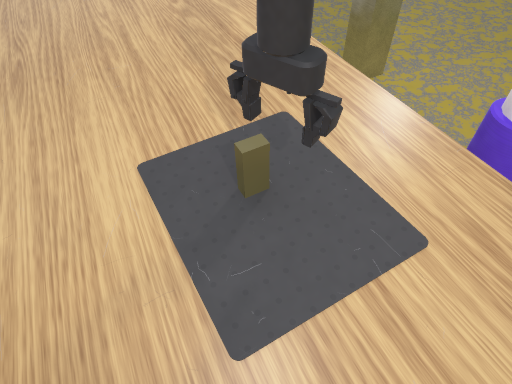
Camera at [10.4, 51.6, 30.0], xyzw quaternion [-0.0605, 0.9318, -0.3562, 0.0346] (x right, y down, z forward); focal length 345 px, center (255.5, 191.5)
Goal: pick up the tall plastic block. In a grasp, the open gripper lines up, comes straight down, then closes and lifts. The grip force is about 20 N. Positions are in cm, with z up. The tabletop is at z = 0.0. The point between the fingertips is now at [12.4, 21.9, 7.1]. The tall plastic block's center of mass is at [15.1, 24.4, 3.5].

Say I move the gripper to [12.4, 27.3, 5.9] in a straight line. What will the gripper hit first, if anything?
The tall plastic block
